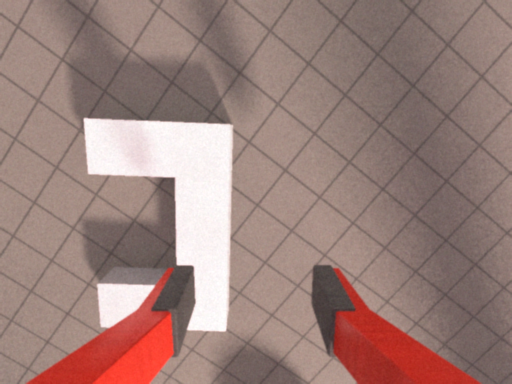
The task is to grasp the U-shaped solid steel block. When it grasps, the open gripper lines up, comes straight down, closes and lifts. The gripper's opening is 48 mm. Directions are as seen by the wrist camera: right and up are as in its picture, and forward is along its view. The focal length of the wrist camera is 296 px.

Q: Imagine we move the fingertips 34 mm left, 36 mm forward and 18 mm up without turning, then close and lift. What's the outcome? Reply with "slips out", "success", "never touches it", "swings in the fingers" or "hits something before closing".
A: success

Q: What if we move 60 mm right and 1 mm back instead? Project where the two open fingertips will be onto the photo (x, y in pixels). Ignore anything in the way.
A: (341, 286) and (459, 286)

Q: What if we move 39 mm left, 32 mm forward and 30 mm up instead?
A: (132, 208) and (224, 208)

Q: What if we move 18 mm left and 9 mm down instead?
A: (151, 307) and (267, 307)
